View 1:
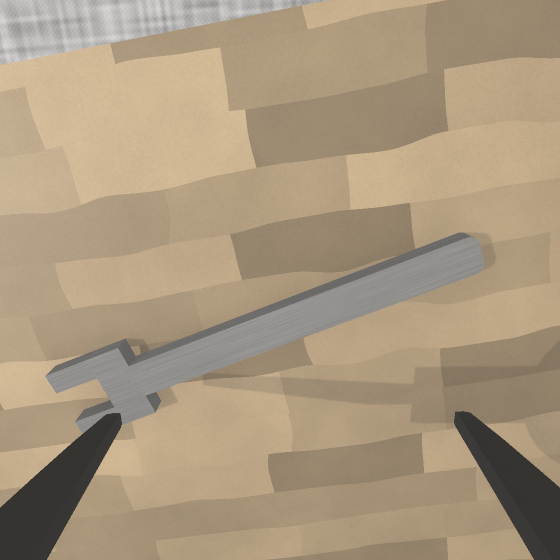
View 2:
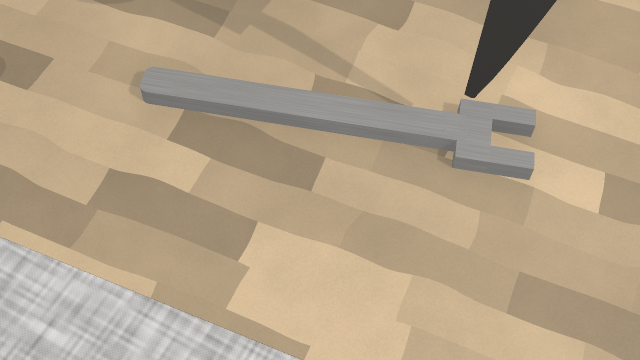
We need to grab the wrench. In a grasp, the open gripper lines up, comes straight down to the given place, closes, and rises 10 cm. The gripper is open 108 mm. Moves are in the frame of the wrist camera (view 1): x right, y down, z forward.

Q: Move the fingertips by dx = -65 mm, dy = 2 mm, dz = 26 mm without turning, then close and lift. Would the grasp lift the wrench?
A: Yes
